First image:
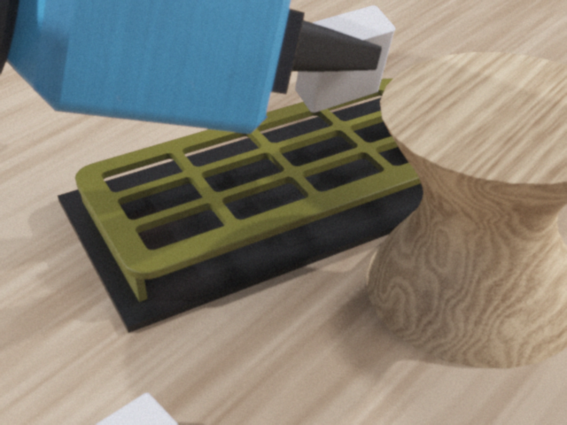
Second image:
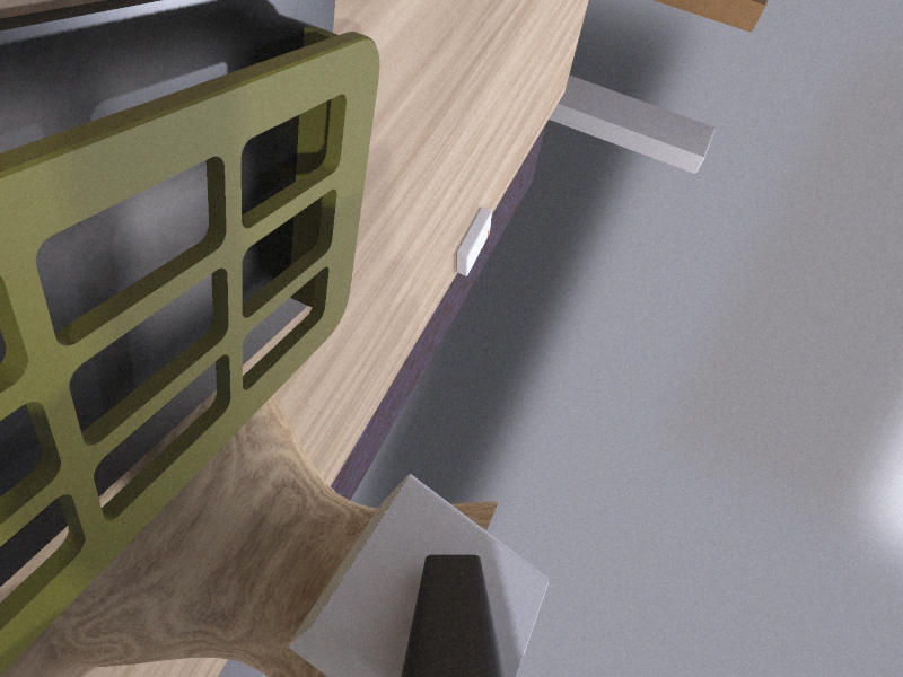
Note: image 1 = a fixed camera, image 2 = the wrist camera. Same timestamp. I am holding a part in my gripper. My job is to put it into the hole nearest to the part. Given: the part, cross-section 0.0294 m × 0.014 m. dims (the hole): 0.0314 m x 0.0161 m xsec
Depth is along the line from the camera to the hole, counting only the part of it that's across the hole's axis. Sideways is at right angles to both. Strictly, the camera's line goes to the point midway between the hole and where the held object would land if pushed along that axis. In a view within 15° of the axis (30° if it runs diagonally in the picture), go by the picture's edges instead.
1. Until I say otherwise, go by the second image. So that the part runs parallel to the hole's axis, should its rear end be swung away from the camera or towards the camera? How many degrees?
14 deg towards
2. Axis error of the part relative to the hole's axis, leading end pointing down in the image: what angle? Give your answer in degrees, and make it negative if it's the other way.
-9
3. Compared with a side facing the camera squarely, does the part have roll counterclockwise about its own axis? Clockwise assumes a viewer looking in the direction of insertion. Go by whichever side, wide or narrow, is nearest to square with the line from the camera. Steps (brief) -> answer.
Across its leading end, its midline runs from [298, 636] to [396, 487]
Square to the camera, that would run from [292, 638] to [407, 477]
So it's rolled about 27° clockwise
=> no
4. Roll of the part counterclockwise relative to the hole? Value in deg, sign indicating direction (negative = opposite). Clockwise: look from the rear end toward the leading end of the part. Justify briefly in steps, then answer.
Across its leading end, its midline runs from [298, 636] to [396, 487]
Matched to the hole, that would run from [299, 636] to [395, 487]
So it's rolled about 1° counterclockwise
=> 1
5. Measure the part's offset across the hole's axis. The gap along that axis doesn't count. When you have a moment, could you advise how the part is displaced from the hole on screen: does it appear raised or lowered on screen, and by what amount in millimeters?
Lowered, 3.7 mm
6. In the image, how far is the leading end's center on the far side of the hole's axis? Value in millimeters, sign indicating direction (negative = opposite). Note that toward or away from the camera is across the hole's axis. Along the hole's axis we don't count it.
-1.9
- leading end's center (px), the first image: [336, 89]
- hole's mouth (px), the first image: [343, 171]
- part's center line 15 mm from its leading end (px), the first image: [343, 59]
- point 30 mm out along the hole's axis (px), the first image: [345, 106]
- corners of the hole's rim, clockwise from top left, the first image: [299, 172], [365, 150], [386, 170], [319, 193]
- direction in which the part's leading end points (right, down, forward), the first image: [-0.10, 0.59, 0.80]
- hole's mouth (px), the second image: [171, 432]
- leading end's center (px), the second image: [352, 554]
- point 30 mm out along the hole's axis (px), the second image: [320, 509]
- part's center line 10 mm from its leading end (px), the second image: [402, 591]
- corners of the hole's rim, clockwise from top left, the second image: [90, 468], [229, 349], [230, 406], [106, 527]
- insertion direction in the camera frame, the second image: [-0.90, -0.40, 0.17]
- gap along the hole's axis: 38.6 mm
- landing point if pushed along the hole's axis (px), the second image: [154, 449]
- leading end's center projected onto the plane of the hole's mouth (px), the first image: [334, 174]
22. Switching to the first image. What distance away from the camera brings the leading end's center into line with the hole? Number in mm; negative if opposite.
2.3
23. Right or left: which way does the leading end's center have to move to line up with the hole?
right
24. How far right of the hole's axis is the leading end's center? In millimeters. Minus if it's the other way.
-3.5
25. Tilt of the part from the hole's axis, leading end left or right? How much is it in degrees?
8 deg left
